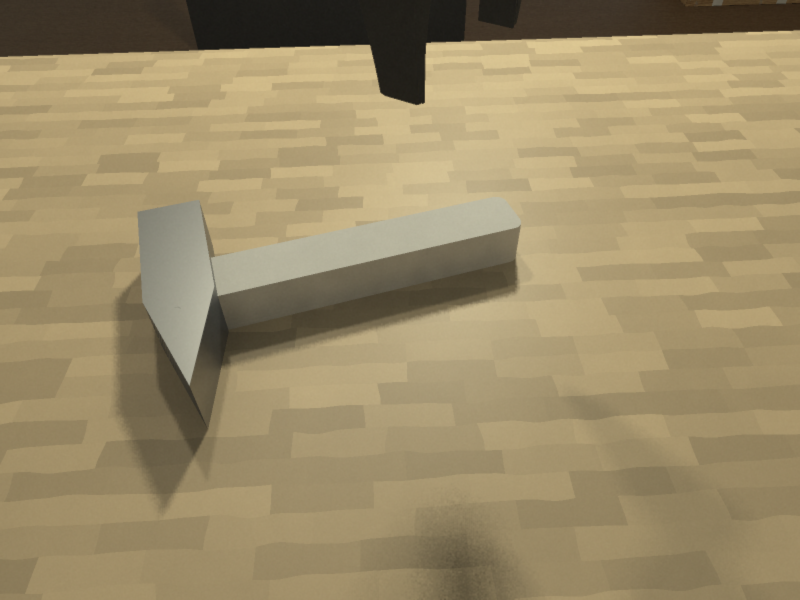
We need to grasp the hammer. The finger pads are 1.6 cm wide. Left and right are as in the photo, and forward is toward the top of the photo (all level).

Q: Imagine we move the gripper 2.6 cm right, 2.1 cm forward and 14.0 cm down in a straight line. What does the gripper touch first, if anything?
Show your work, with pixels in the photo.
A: Path of the gripper's tip: [454, 57] to [484, 285]
Height above the table: 12.8 cm to -1.3 cm
After 10.7 cm, a finger hits the hammer at [496, 201].
Answer: The hammer
